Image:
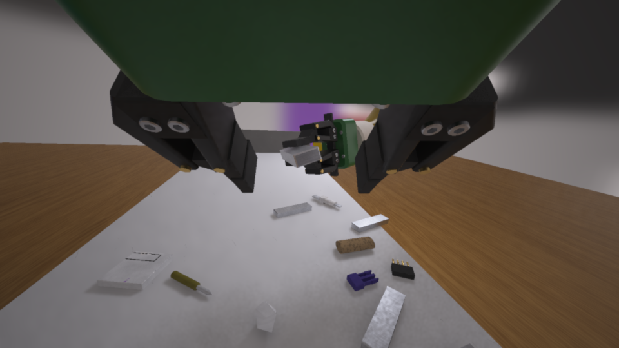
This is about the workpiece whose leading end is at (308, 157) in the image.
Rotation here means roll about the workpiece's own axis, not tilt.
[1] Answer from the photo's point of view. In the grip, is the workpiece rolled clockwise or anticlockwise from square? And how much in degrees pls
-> Anticlockwise, 10°
